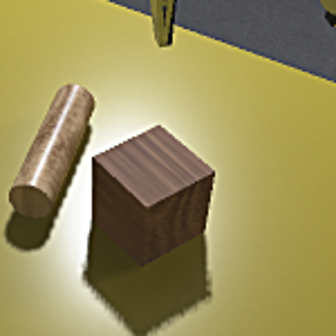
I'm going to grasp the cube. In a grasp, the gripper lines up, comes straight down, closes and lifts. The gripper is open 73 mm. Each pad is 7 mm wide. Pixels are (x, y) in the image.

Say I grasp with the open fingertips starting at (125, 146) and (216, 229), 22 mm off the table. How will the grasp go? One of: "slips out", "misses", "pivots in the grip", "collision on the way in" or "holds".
holds
